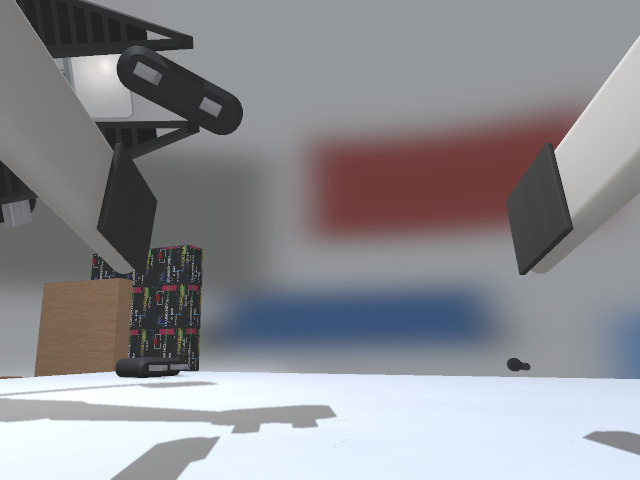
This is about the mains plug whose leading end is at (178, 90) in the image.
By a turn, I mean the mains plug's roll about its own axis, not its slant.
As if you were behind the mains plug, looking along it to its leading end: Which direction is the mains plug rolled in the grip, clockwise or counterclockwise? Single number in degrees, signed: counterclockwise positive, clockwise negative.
29
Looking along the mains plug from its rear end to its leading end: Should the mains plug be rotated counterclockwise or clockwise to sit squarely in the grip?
Clockwise
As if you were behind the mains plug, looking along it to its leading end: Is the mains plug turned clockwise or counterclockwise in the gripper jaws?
Counterclockwise
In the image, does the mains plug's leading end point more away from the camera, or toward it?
Toward
